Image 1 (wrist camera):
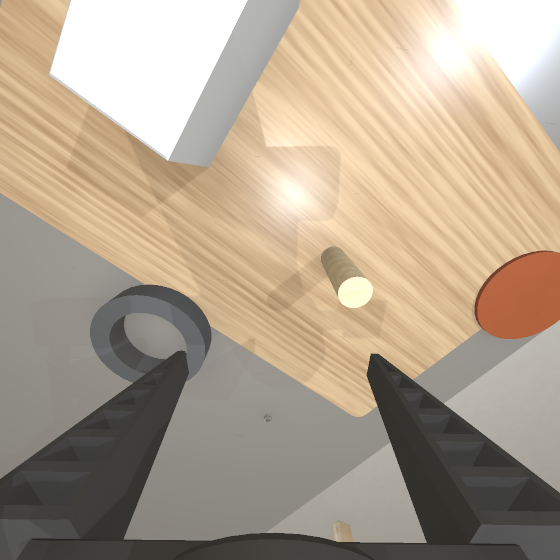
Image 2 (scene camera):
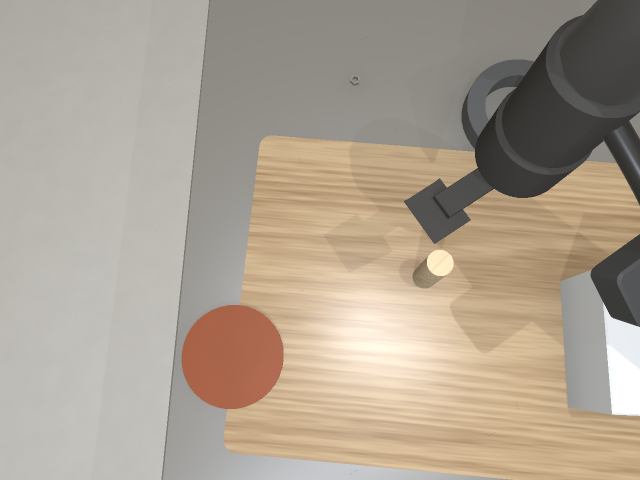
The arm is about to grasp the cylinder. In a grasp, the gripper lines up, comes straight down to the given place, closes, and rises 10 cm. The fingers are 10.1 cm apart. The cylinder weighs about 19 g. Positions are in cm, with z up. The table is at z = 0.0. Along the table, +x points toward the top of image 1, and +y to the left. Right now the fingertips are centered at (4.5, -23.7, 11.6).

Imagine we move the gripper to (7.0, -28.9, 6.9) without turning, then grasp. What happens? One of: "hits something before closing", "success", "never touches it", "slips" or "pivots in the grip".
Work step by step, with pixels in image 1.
Open fingertips: (279, 286) and (424, 288)
Their height above the table: 6.9 cm
Way in: clear.
The fingers overlap it by 0.7 cm from their tips.
Width at the pads: 2.2 cm
Once gripped, the pads press on it head-on.
Weight: about 19 g
Center of mass: (342, 272), 0.1 cm horizontally from the middle of where it's gripped
The pads can hold that.
Answer: success

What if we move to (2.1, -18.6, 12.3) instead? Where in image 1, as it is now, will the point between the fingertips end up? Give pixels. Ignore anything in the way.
(187, 405)

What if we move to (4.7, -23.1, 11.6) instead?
(266, 361)
